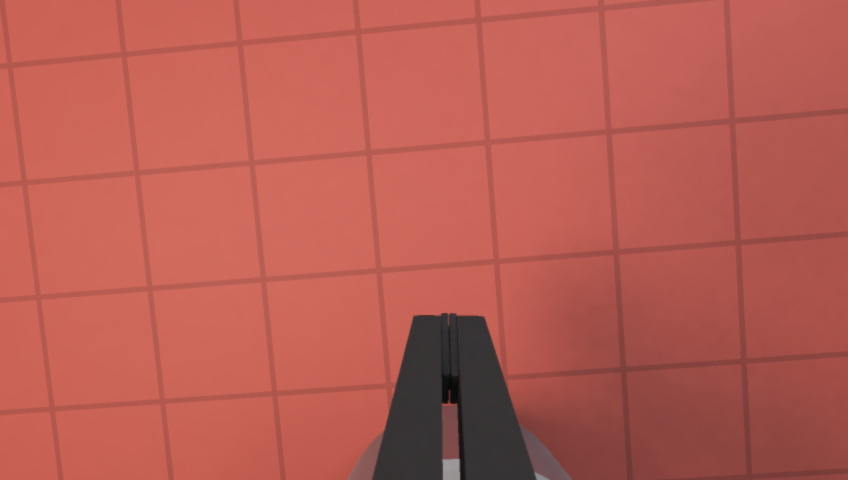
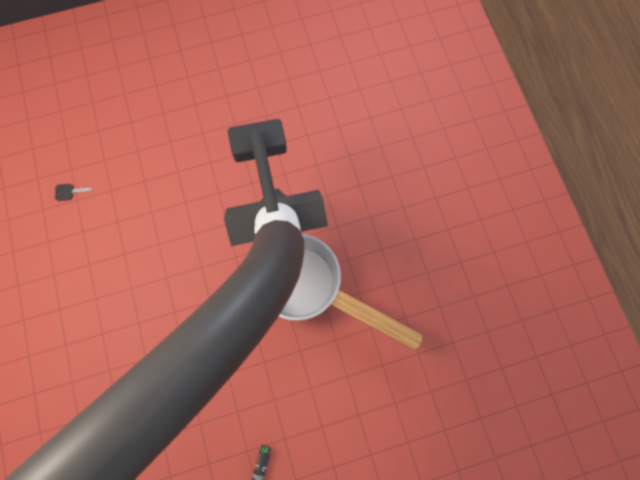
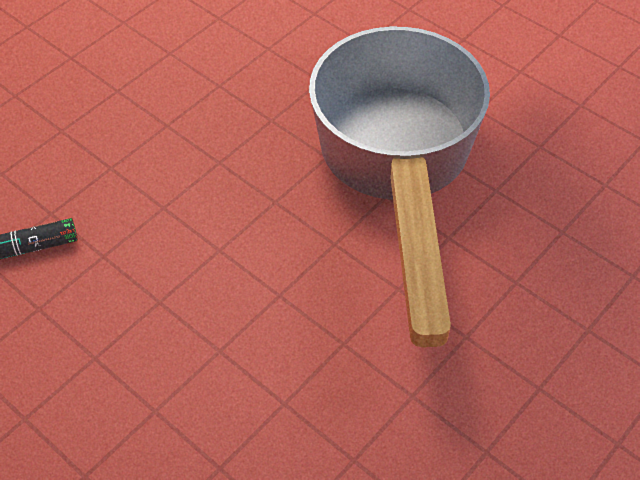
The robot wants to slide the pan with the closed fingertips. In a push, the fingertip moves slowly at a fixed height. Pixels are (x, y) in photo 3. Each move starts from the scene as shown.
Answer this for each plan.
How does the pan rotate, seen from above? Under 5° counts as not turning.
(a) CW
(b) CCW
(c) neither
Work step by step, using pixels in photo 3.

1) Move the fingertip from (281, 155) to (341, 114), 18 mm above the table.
Center of mass: (397, 132)
Looking along the push, its line passes 42 mm left of the center of mass.
Pushing on the left turns it clockwise.
Answer: a

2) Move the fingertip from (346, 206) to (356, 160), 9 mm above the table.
Center of mass: (397, 132)
Looking along the push, its line passes 25 mm left of the center of mass.
Pushing on the left turns it clockwise.
Answer: a

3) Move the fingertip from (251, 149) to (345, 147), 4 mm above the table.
Center of mass: (397, 132)
Looking along the push, its line passes 2 mm left of the center of mass.
That leaves almost no lever to turn it.
Answer: c

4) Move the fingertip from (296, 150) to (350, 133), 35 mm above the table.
Center of mass: (397, 132)
The line of the push goes through the center of mass.
That leaves almost no lever to turn it.
Answer: c

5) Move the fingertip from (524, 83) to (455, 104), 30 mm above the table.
Center of mass: (397, 132)
Looking along the push, its line passes 1 mm right of the center of mass.
That leaves almost no lever to turn it.
Answer: c
